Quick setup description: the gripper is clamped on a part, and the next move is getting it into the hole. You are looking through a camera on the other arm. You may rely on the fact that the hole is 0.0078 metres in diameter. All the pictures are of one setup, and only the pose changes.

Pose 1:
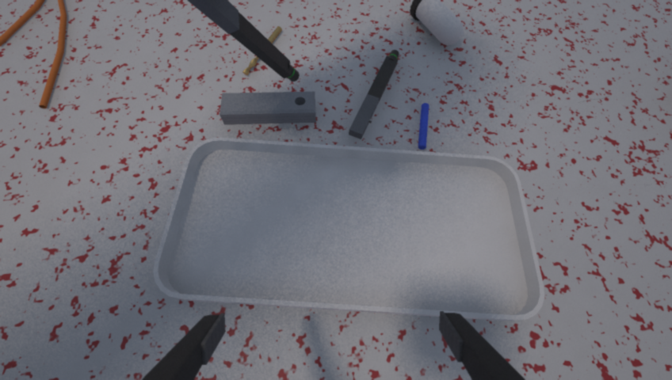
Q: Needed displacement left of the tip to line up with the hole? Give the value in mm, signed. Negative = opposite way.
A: -2

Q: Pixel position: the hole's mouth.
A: x=300, y=101

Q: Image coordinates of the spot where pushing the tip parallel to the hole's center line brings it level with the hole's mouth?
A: x=297, y=105

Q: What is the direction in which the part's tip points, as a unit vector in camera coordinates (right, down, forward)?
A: [0.40, 0.12, 0.91]

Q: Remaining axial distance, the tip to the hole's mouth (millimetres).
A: 27 mm

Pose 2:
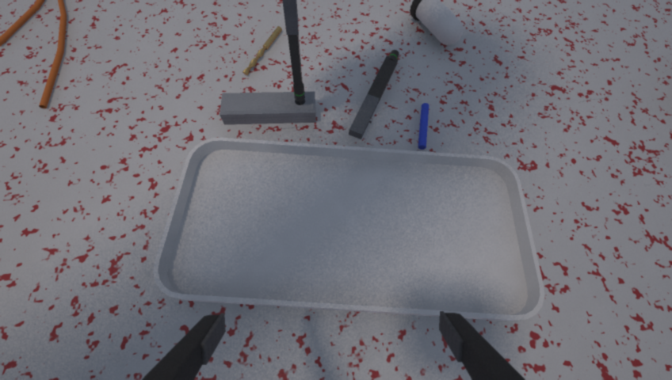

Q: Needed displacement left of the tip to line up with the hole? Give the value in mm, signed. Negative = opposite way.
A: 0

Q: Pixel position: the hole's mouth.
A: x=300, y=101

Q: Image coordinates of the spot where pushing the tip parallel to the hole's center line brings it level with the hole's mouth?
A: x=300, y=101

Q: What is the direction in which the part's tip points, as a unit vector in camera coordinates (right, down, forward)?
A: [-0.04, 0.42, 0.91]

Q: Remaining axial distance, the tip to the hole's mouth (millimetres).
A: 4 mm

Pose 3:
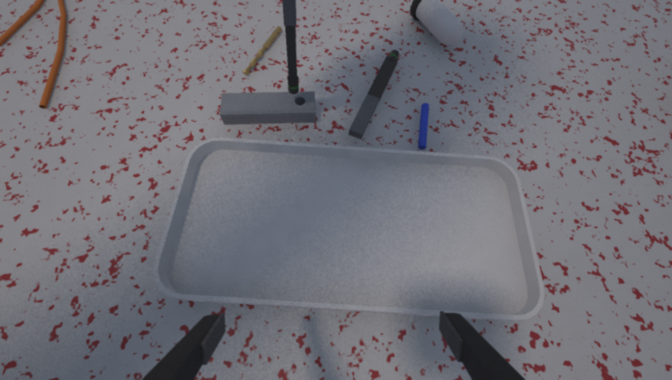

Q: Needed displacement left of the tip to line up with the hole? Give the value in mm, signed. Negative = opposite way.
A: -4

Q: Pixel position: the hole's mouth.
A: x=300, y=101

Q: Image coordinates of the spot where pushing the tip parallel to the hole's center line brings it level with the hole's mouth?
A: x=294, y=99

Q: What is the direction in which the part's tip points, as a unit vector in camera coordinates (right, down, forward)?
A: [-0.10, 0.39, 0.92]

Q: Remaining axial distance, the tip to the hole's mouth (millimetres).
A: 10 mm

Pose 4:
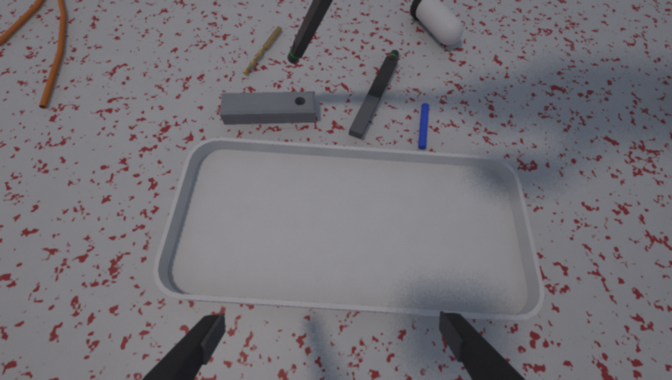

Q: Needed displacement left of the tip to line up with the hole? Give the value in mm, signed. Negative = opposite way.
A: -2

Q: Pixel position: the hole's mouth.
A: x=300, y=101

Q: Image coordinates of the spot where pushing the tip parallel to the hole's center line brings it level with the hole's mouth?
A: x=296, y=93

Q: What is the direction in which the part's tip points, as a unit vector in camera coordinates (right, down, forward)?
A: [-0.44, 0.25, 0.86]

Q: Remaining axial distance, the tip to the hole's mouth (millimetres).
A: 31 mm

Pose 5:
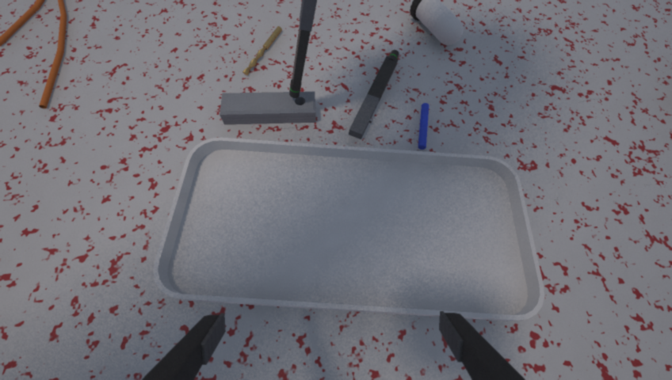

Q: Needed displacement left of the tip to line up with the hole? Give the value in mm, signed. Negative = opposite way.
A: -4

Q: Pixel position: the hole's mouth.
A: x=300, y=101

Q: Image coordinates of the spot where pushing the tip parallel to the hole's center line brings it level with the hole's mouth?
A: x=294, y=99

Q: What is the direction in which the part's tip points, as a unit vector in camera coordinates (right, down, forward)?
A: [-0.23, 0.43, 0.87]

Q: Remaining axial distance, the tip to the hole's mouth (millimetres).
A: 5 mm

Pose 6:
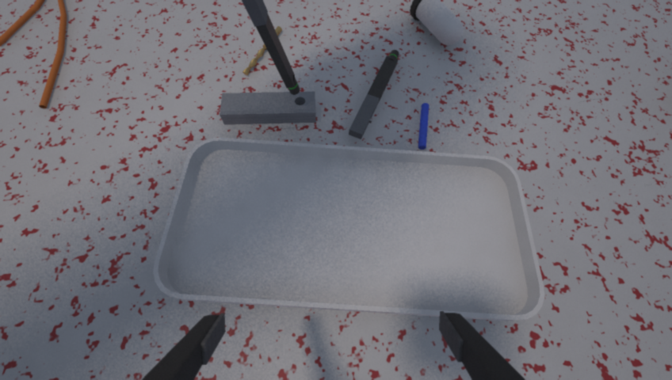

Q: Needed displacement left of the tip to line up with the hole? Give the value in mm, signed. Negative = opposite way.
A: -3

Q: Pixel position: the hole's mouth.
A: x=300, y=101

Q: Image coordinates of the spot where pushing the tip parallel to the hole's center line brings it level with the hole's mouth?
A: x=296, y=102

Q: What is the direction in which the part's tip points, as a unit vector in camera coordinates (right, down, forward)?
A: [0.20, 0.39, 0.90]

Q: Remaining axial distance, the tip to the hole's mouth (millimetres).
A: 12 mm

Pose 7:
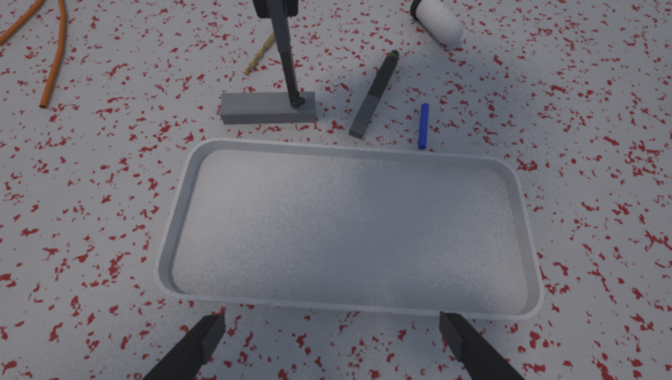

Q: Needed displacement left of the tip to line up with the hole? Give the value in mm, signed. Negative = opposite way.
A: -3

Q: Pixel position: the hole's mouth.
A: x=300, y=101

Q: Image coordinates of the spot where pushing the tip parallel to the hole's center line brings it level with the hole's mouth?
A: x=296, y=106

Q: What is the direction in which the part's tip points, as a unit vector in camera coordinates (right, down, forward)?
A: [-0.02, 0.31, 0.95]

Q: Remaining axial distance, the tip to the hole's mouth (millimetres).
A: 3 mm

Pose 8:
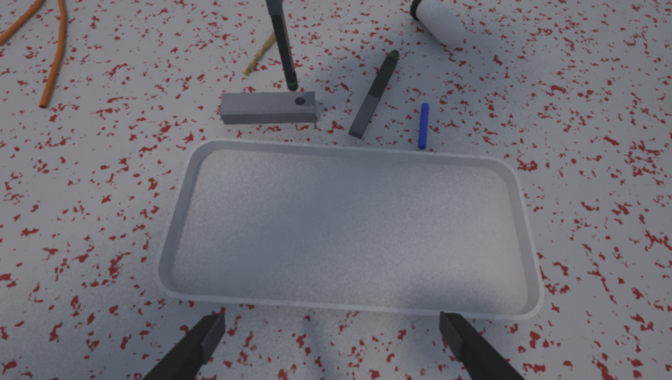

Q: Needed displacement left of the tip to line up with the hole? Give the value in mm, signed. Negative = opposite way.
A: -4

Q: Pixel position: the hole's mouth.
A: x=300, y=101

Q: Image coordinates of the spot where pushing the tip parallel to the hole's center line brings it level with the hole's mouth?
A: x=295, y=104

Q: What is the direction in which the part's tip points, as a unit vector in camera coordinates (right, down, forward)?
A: [0.03, 0.41, 0.91]

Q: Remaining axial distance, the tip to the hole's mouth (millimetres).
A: 17 mm
